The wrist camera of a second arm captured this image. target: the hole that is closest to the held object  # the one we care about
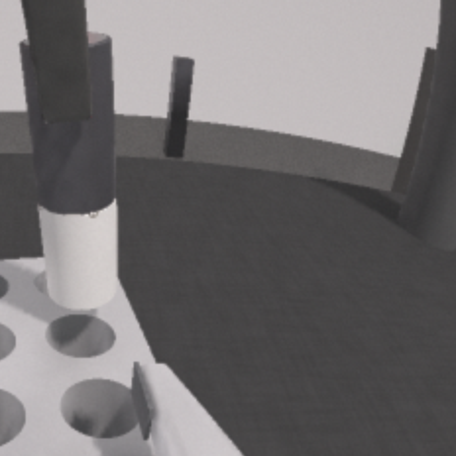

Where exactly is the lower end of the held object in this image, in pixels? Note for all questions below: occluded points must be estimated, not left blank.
(82, 288)
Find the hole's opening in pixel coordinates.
(80, 334)
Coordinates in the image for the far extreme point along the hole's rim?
(81, 314)
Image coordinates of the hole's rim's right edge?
(115, 337)
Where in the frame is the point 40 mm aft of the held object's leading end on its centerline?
(73, 148)
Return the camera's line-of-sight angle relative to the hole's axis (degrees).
52 degrees
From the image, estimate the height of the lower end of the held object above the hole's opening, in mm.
10.0 mm
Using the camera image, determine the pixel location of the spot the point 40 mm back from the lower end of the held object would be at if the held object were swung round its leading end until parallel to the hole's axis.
(90, 141)
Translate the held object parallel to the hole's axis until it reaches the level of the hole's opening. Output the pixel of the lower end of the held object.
(80, 318)
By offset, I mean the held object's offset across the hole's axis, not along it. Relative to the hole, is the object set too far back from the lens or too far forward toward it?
Too far back from the lens, 7.3 mm.
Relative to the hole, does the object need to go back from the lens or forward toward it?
Forward toward the lens, 7.3 mm.
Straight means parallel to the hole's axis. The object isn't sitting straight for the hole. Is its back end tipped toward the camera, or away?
Toward
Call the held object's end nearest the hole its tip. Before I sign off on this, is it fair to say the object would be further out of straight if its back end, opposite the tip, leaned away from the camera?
No
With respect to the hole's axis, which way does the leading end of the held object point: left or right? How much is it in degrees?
Right, 5 degrees
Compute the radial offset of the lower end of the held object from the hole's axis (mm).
7.3 mm
